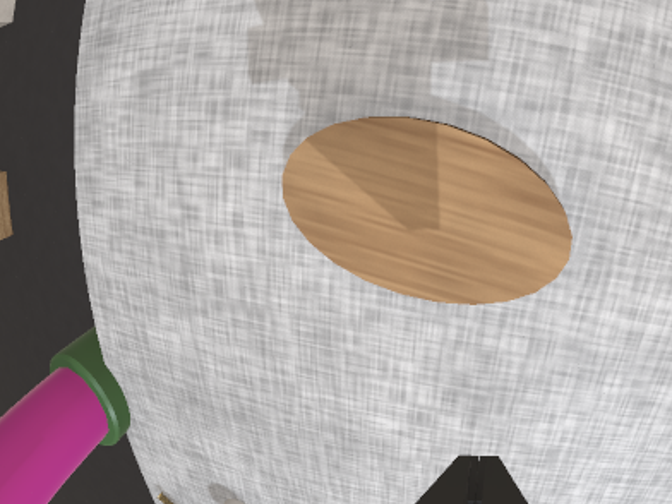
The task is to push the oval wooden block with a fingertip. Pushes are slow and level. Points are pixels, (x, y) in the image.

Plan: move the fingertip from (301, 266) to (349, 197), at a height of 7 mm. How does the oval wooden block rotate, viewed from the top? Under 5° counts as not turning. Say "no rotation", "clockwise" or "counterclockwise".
clockwise
